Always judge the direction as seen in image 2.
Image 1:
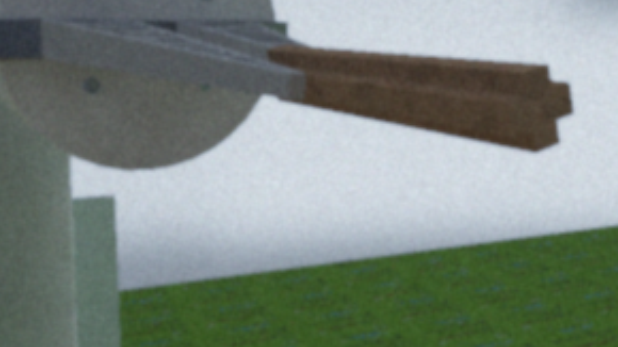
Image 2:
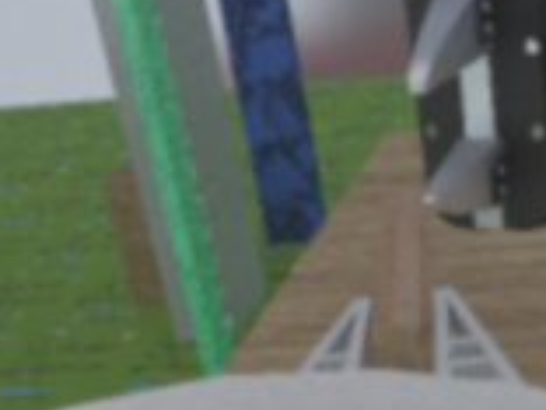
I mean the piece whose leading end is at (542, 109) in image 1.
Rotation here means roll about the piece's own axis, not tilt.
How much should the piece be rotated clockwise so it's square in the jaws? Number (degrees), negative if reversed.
-13

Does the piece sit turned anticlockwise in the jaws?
No

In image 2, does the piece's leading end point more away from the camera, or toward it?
Away
